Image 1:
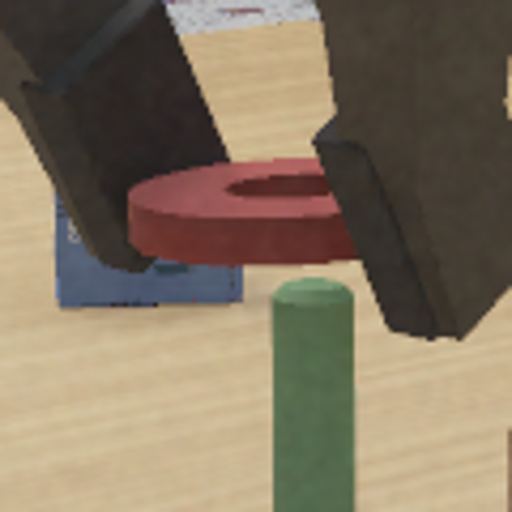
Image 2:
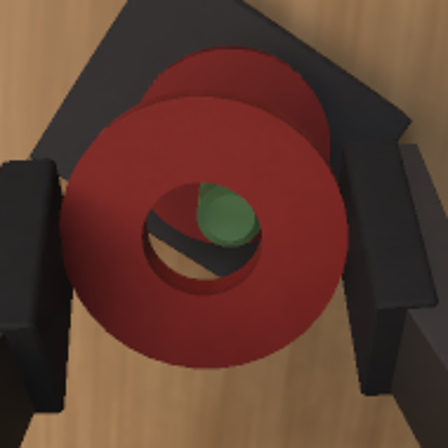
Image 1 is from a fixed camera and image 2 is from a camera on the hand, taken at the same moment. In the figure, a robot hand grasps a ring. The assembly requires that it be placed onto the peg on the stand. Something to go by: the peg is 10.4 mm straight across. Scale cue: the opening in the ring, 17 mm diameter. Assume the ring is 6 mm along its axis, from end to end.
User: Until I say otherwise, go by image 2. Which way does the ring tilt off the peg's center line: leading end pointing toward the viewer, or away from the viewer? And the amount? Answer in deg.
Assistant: toward, 1°
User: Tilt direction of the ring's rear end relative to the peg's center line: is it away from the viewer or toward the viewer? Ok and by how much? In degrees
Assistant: away, 1°
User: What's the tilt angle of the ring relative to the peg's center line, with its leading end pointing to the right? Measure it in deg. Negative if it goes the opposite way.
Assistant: 2
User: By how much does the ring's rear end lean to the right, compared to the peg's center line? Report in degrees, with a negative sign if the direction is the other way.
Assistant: -2
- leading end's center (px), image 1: (294, 233)
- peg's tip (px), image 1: (312, 284)
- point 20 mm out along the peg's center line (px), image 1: (311, 125)
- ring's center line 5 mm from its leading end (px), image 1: (292, 193)
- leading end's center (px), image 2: (204, 226)
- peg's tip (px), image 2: (230, 218)
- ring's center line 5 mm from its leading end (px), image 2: (202, 238)
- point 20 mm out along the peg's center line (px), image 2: (230, 264)
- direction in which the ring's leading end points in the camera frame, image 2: [0.03, -0.32, 0.95]
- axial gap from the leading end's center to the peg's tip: 5.9 mm
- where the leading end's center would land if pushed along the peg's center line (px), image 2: (205, 214)
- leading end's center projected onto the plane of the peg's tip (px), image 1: (295, 279)
